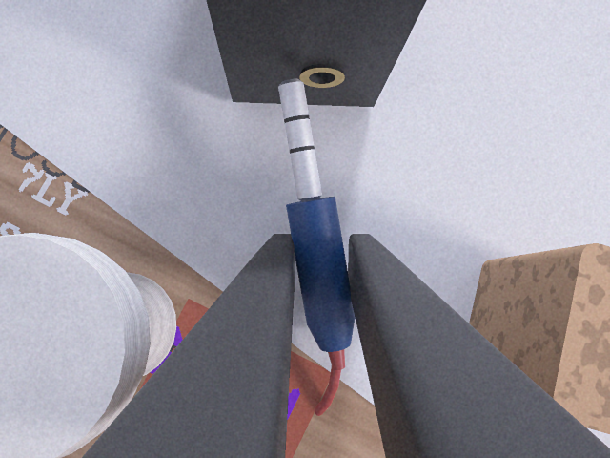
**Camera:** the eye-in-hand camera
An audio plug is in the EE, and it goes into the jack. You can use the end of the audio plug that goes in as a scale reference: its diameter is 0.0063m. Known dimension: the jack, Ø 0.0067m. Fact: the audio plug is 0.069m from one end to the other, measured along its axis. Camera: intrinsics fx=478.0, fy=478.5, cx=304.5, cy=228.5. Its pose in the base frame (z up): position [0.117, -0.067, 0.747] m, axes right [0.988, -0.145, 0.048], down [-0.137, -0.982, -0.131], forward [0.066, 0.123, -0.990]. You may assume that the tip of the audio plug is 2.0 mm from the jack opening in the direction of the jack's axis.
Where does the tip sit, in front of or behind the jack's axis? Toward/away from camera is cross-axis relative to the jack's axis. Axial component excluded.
in front

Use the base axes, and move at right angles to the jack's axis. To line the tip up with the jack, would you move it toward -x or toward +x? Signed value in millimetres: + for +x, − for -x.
8.0

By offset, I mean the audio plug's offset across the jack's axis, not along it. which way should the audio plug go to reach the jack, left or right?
right

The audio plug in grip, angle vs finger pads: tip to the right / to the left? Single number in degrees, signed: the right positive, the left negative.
-9.7

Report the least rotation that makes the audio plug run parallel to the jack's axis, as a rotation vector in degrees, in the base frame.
[-13, 2, -11]

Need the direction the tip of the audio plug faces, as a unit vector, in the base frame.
[-0.04, 0.97, 0.22]

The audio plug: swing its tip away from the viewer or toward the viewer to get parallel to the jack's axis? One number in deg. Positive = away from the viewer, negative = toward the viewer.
13.4

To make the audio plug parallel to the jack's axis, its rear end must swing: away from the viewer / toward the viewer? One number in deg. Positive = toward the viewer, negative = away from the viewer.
13.4

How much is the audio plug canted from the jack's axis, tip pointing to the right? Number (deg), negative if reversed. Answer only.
-10.7

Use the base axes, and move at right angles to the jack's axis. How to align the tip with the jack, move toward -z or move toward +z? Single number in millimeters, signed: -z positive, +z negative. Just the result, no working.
1.8

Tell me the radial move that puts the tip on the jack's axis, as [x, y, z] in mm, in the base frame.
[8.0, -1.3, -1.8]
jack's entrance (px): (322, 77)
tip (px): (290, 81)
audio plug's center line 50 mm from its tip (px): (323, 277)
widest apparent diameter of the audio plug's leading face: 18 px
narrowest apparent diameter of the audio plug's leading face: 4 px
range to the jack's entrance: 12.7 cm
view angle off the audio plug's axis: 78.5°
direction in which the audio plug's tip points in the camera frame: [-0.17, -0.98, -0.10]
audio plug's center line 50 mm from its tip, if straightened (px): (285, 284)
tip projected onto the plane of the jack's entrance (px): (290, 73)
